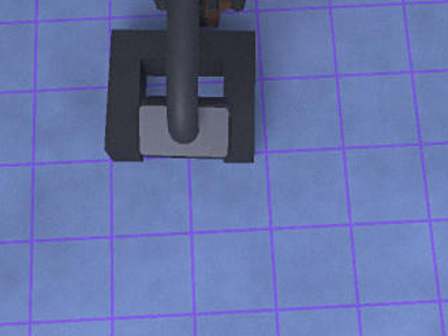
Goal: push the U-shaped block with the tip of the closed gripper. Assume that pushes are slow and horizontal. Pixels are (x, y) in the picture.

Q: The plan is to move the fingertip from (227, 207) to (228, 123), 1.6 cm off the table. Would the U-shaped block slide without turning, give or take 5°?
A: No
